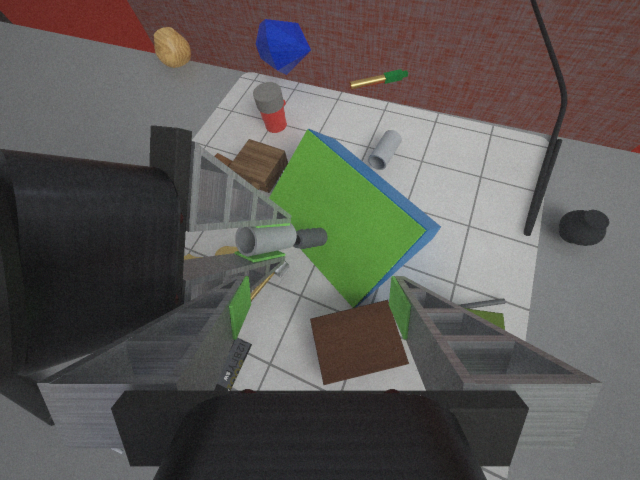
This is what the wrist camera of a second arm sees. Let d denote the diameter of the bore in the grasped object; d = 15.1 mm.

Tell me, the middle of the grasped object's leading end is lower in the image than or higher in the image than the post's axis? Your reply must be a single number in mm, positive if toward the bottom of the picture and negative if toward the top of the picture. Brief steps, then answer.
Leading end at x=286, y=234, post at x=296, y=240
Gap along the axis ≈ 12.6 mm
Pushed straight on, it lands at x=297, y=233
Its miss has a component of 6.5 px toward the top of the picture
Scale that way ≈ 1.42 px/mm
Offset = 6.5 / 1.42 = 4.6 mm
Answer: -4.6

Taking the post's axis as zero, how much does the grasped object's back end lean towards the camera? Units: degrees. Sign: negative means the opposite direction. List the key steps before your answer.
If it were straight, the grasped object would be seen about 41° from end-on
It's seen about 42° from end-on
Its back end leans 42 - 41 = 1° further from the camera, so its leading end points nearer to the camera
Answer: -1

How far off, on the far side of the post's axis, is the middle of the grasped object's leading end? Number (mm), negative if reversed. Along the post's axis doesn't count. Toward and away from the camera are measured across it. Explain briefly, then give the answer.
Leading end at x=286, y=234, post at x=296, y=240
Gap along the axis ≈ 12.6 mm
Pushed straight on, it lands at x=297, y=233
Its miss has a component of 2.4 px nearer to the camera
Scale that way ≈ 1.1 px/mm
Offset = 2.4 / 1.1 = 2.2 mm
Answer: -2.2

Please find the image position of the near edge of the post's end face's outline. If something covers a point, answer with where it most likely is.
x=302, y=239

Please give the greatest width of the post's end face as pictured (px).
16

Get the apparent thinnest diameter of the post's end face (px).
12

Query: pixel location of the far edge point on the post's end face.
x=290, y=240

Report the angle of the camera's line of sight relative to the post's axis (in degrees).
39

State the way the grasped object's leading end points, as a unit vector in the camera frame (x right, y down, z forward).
[0.56, -0.11, 0.82]
